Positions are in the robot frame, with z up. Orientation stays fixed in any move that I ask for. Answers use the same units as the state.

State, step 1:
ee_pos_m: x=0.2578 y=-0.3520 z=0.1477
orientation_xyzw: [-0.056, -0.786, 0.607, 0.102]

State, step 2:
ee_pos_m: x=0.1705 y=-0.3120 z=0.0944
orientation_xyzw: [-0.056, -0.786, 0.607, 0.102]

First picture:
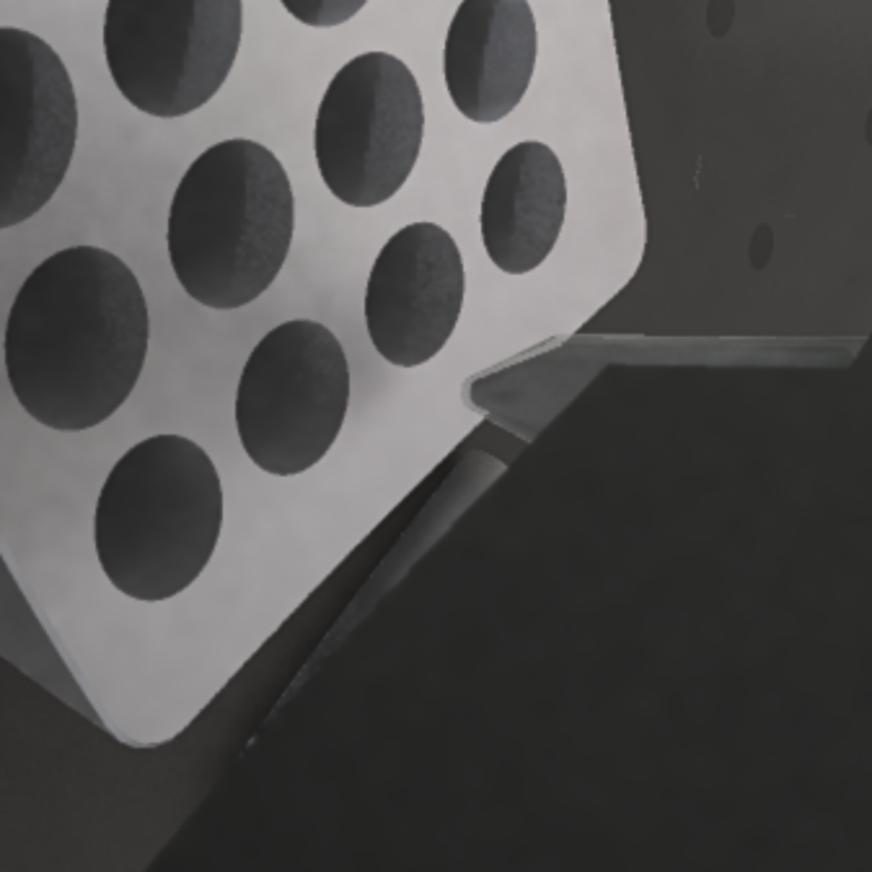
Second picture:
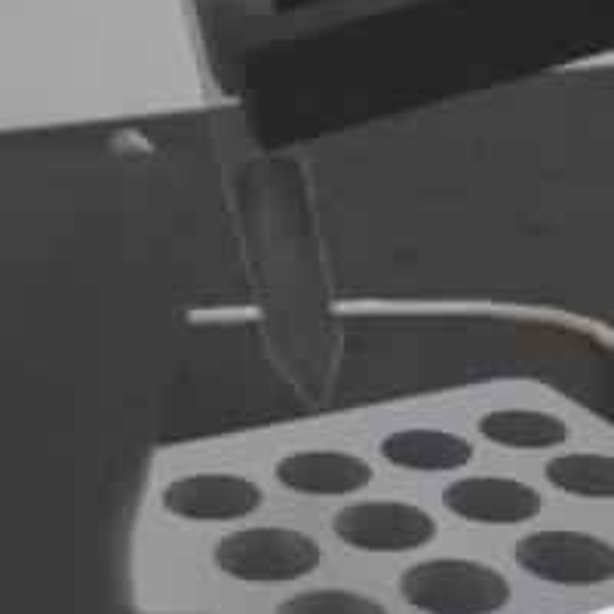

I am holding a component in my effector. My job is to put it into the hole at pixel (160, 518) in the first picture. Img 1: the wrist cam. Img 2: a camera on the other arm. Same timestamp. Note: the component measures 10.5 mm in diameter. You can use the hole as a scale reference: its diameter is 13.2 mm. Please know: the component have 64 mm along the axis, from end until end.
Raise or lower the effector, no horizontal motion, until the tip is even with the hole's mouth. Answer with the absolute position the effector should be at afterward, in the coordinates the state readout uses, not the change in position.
x=0.1705 y=-0.3120 z=0.0877
